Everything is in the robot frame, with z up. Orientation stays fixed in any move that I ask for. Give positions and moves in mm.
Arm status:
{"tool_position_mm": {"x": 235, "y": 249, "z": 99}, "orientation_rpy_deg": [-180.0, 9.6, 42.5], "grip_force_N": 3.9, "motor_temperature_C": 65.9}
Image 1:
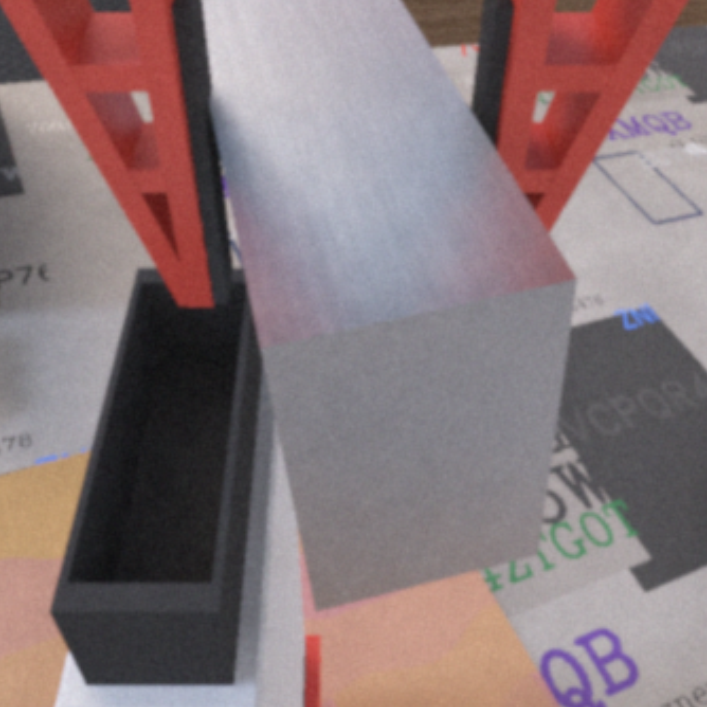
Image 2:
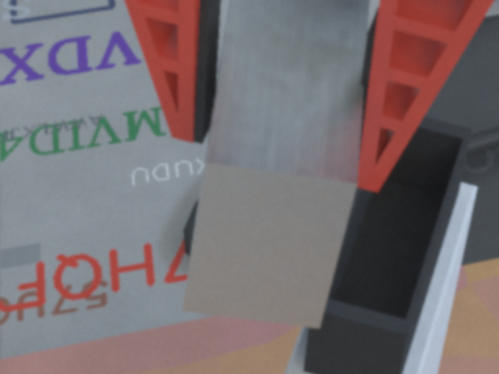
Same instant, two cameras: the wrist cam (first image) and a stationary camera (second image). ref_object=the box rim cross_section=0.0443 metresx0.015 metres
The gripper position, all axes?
{"x": 235, "y": 249, "z": 99}
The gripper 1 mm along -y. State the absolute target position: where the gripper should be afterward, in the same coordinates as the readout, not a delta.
{"x": 235, "y": 248, "z": 99}
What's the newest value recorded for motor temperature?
65.9 C
